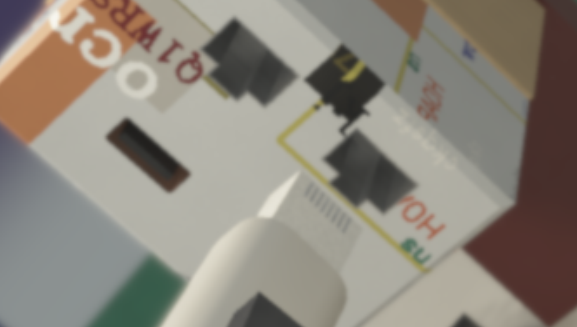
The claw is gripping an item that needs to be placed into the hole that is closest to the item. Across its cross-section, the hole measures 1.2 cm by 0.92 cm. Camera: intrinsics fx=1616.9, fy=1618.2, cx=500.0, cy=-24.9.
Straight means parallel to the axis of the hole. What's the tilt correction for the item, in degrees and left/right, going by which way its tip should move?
7° left

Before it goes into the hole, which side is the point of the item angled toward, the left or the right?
It's angled toward the right.

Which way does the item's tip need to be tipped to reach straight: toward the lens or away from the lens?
Away from the lens, by 4°.

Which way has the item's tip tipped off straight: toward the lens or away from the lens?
Toward the lens, by 4°.

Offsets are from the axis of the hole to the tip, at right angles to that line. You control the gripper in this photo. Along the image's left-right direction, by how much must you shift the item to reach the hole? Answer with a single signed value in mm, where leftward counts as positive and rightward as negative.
-5.3 mm

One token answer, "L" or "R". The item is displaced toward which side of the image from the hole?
L
